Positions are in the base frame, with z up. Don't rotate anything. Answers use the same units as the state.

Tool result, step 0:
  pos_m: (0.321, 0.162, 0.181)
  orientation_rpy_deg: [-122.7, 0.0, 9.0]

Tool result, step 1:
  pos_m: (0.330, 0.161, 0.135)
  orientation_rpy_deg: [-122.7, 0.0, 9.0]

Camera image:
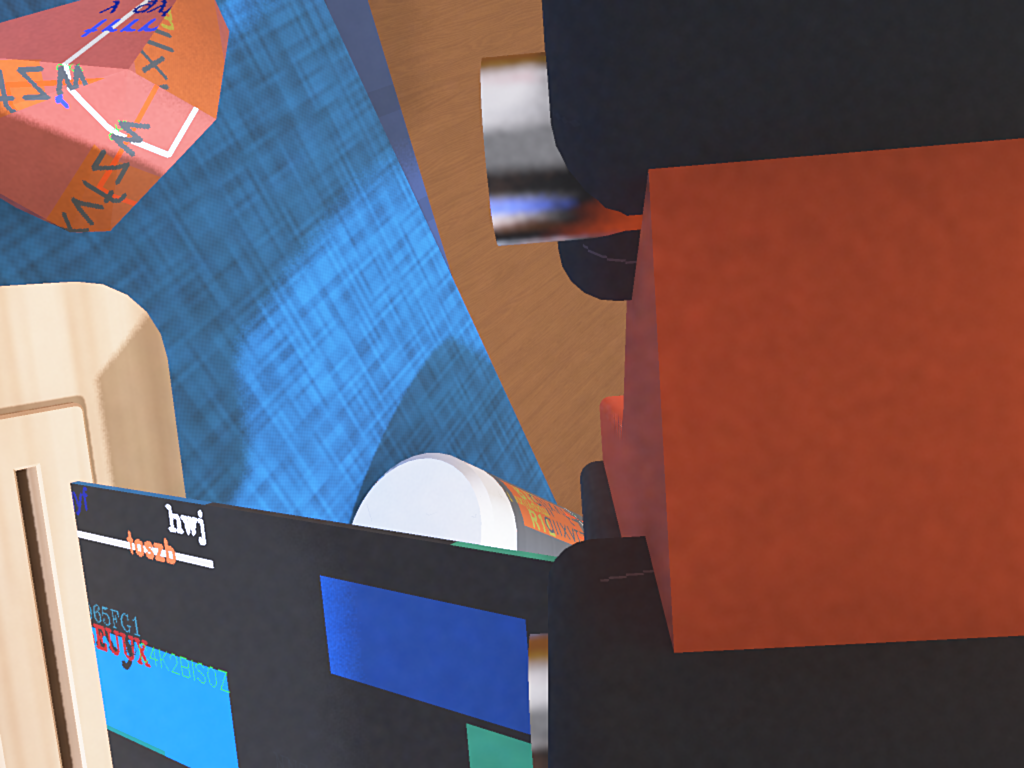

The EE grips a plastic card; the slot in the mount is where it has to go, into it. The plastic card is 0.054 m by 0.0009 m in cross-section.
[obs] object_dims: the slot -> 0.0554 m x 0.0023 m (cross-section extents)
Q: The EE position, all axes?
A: (0.330, 0.161, 0.135)

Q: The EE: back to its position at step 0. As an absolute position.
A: (0.321, 0.162, 0.181)

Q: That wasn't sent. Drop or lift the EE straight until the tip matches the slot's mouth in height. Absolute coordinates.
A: (0.330, 0.161, 0.125)

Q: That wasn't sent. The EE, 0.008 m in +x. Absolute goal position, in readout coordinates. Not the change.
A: (0.338, 0.161, 0.135)
